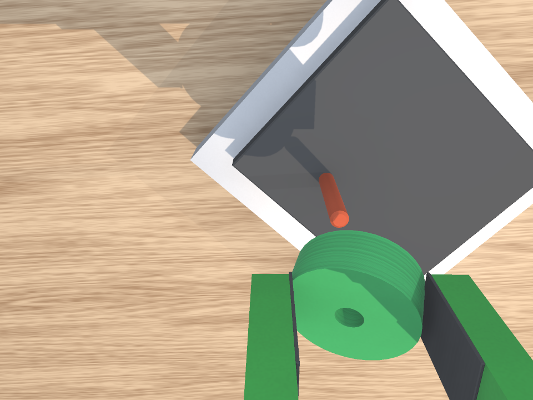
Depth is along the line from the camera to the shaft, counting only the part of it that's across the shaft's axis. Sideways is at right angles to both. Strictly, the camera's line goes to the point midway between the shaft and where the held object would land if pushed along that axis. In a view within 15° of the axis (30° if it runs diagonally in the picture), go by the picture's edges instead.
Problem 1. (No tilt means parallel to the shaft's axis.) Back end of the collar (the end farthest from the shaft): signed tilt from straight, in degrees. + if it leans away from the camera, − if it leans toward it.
9.1°
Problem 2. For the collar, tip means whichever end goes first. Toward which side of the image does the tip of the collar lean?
Right
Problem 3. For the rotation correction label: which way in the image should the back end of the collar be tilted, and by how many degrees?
Right, 22.4°
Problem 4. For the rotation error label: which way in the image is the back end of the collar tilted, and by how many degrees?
Left, 22.4°
